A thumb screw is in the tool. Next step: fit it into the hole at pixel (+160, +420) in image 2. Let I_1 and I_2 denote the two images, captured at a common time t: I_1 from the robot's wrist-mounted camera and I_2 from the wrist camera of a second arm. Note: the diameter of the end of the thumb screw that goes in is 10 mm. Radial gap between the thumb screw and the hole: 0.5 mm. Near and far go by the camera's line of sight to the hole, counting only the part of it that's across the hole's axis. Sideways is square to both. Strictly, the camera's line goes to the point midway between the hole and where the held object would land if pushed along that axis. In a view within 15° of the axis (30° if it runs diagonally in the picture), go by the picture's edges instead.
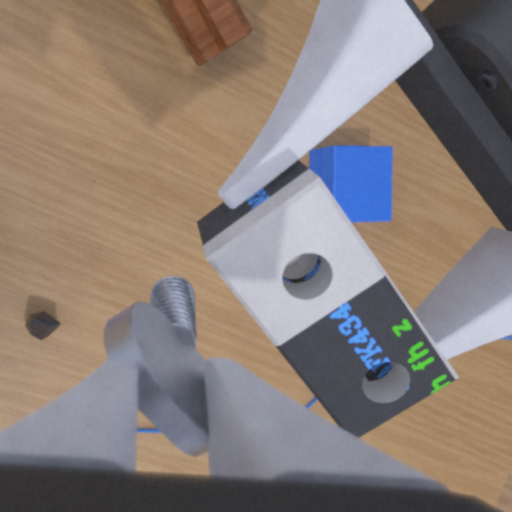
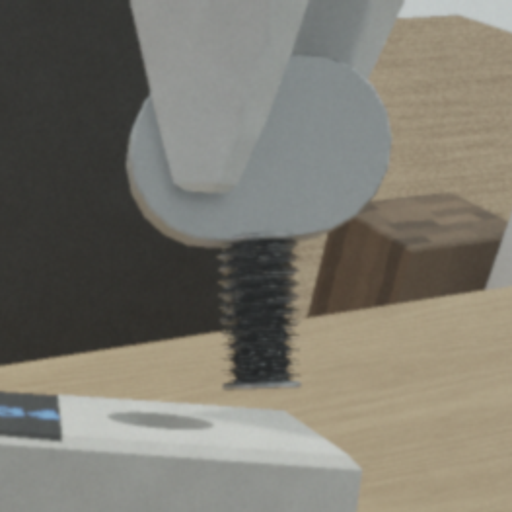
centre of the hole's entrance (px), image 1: x=307, y=276
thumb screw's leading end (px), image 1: x=172, y=293
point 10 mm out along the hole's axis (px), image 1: x=318, y=293
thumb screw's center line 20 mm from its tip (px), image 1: x=171, y=348
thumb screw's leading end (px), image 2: x=261, y=389
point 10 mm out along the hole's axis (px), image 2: x=169, y=323
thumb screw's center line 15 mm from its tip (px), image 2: x=258, y=267
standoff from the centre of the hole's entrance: 1.0 mm
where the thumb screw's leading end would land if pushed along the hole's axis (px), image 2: x=260, y=396
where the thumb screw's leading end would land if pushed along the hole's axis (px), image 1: x=172, y=292
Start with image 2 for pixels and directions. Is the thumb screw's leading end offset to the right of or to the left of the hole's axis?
right
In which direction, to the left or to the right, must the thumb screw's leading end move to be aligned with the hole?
left
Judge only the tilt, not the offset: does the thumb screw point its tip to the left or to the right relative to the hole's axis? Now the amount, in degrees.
7.6° right
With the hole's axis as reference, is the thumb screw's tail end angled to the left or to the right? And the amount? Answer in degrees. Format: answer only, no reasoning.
7.6° left
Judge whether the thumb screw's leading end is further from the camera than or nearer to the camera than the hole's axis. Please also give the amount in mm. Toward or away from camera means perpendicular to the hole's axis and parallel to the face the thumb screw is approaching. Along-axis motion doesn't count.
27.8 mm further
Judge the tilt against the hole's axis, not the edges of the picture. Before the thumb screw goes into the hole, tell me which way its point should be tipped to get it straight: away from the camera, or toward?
Away
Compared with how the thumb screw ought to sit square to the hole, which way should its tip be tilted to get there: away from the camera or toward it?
Away from the camera
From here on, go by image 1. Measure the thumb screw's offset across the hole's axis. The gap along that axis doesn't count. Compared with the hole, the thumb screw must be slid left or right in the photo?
Right
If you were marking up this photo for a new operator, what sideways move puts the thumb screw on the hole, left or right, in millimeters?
Right, 28.9 mm
